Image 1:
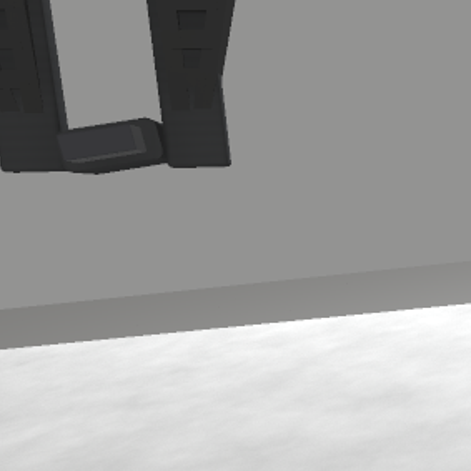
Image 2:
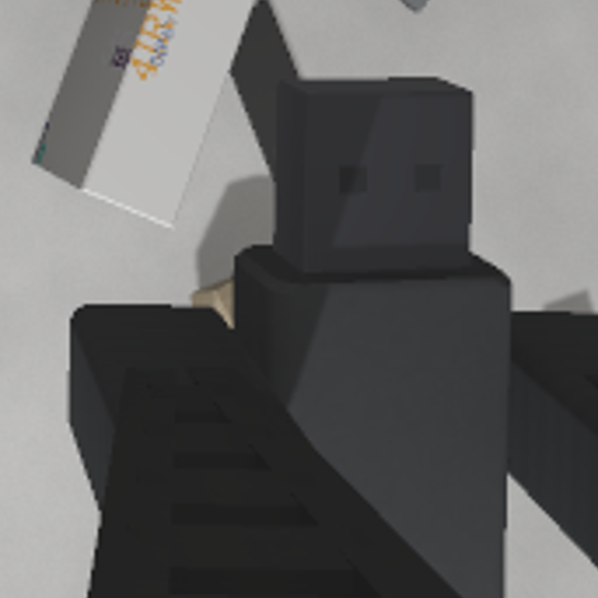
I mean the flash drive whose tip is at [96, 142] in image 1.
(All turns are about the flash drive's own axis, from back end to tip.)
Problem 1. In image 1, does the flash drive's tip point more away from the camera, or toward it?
Toward

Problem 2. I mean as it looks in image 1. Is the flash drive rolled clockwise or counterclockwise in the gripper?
Counterclockwise

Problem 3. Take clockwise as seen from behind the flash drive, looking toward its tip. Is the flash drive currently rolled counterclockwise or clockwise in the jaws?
Clockwise

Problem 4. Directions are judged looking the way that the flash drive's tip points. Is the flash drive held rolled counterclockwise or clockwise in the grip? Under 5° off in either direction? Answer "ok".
Clockwise
